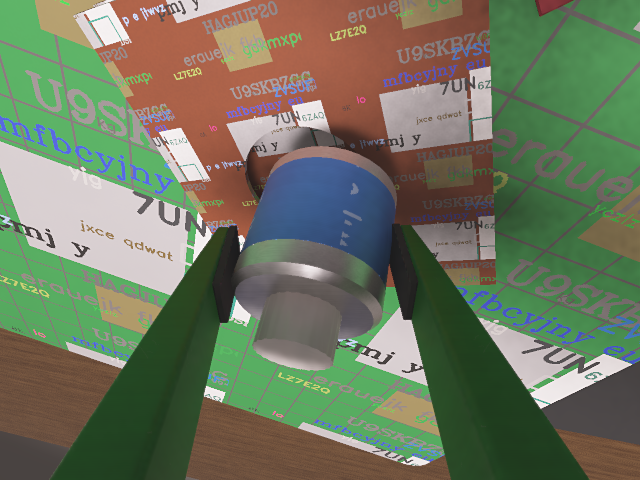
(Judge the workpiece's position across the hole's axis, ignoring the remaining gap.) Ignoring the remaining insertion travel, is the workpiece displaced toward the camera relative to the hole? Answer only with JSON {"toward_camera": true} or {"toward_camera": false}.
{"toward_camera": true}
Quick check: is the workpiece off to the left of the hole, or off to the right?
It's off to the right.
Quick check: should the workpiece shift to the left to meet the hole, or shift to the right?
It should shift to the left.
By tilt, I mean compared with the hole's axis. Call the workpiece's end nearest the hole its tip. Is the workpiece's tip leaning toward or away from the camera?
It's leaning toward the camera.
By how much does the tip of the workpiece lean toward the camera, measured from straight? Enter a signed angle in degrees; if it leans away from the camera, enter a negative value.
9°
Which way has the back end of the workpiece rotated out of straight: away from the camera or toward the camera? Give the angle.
Away from the camera, 9°
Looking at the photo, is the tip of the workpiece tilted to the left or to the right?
To the left.
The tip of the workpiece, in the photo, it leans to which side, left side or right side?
left
